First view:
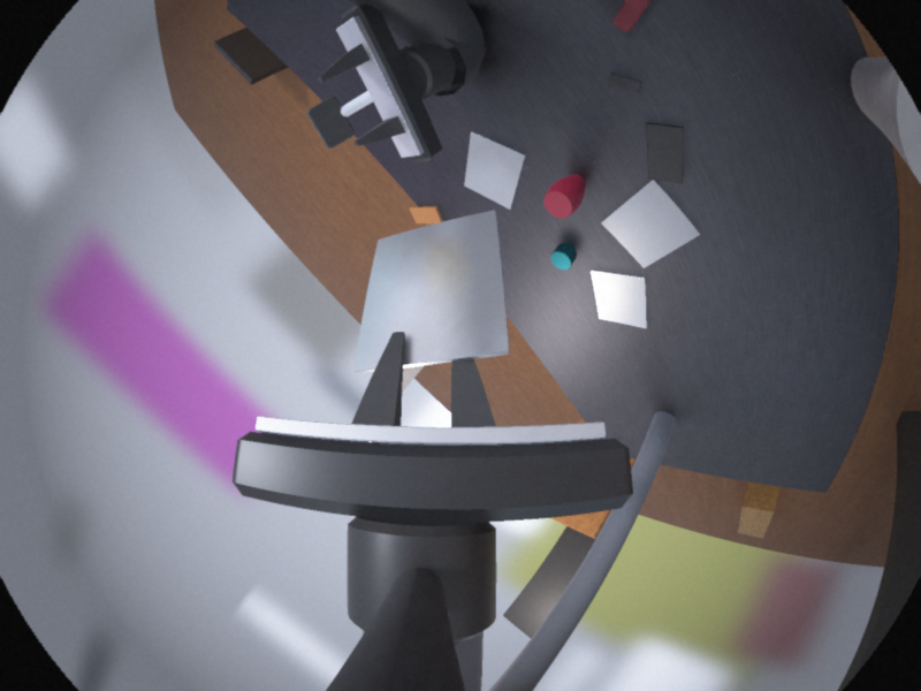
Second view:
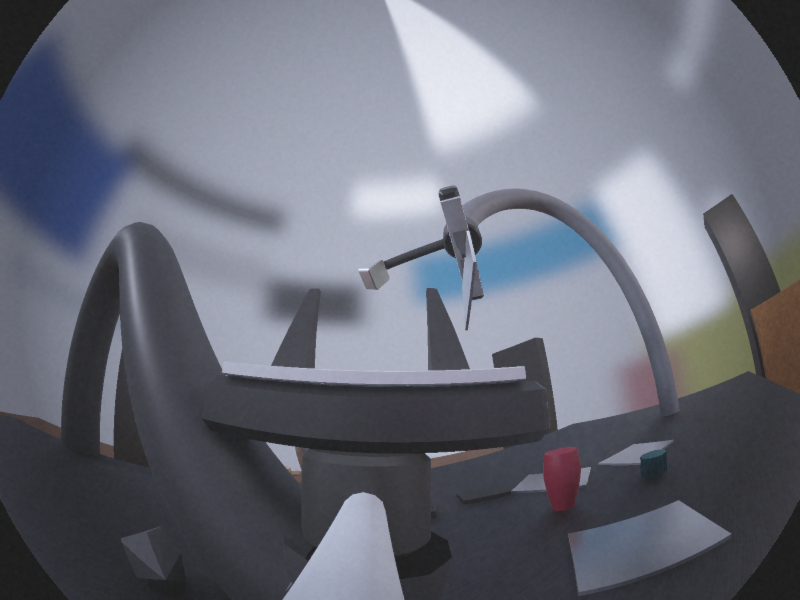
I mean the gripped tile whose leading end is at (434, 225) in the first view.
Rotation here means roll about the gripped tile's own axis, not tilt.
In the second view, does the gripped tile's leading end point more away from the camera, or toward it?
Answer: Toward

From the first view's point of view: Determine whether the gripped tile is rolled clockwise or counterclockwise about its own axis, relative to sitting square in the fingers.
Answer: Counterclockwise

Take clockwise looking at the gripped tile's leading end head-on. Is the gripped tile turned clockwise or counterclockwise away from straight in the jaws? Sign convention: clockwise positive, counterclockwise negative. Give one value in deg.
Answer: +17

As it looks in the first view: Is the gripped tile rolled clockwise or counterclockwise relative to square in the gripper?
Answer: Counterclockwise
